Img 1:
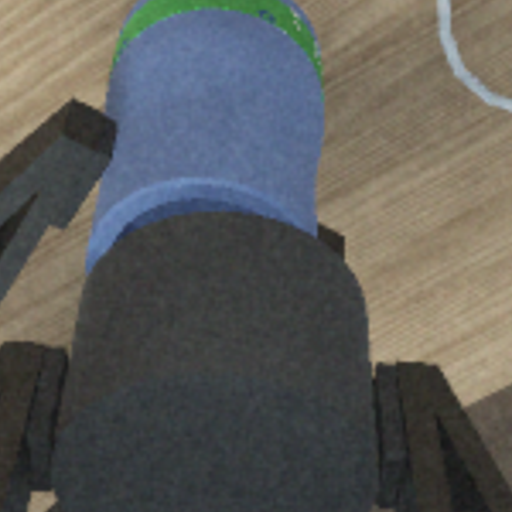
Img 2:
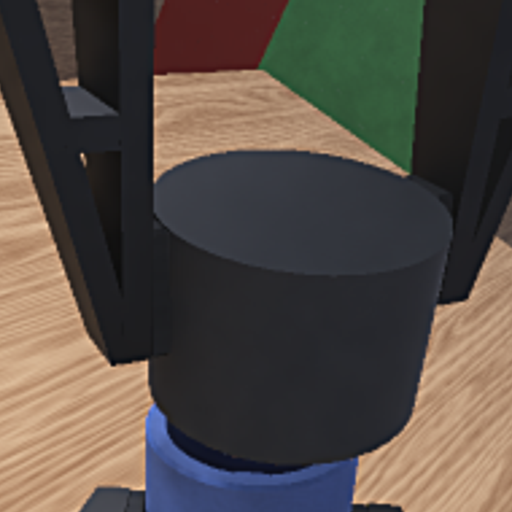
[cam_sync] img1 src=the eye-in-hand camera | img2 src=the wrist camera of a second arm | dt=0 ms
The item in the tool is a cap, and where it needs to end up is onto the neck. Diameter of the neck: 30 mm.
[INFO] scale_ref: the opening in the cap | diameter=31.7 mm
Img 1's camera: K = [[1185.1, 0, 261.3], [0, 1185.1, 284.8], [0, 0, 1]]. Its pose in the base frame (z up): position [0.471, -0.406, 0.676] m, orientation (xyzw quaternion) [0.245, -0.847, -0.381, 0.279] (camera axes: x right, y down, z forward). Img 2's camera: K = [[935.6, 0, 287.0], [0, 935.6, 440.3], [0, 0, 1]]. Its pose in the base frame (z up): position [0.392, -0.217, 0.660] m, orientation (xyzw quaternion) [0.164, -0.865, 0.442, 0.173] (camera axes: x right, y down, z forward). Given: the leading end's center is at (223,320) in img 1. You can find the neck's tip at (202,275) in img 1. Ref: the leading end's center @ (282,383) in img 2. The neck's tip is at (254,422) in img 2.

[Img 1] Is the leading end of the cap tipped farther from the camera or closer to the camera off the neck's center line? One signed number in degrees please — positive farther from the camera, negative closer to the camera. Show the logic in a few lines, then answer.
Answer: If it were straight, the cap would be seen about 42° from end-on
It's seen about 45° from end-on
Its tail end leans 45 - 42 = 3° farther from the camera, so its leading end points closer to the camera
Answer: -3

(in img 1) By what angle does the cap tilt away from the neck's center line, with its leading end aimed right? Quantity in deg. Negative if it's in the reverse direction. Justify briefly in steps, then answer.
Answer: Leading end at (223,320)
20 mm back along its center line: (217,445)
If it were straight, that would be at (217,439)
The difference has a component of 0.1 px right
At about 8.9 px/mm, that's 0.1 / 8.9 = 0.0 mm
Its tail end leans asin(0.0 / 20) = 0° that way
Answer: 0

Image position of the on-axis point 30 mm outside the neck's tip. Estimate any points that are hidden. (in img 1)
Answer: (188,452)

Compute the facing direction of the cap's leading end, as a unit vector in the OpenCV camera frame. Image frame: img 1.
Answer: [0.01, -0.68, 0.73]

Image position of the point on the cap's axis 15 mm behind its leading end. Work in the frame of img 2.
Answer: (293,283)

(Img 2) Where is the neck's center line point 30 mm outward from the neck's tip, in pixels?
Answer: (268,214)

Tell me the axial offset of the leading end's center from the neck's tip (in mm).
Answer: 6.5

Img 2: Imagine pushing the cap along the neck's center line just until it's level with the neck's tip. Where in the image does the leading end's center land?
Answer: (279,423)

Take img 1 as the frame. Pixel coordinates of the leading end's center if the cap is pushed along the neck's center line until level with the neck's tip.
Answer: (225,286)

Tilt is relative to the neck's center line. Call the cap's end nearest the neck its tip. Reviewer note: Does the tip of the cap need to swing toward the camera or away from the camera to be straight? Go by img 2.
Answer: The tip needs to swing 2° toward the camera.

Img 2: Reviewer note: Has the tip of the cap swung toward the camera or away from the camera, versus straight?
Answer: The tip has swung 2° away from the camera.
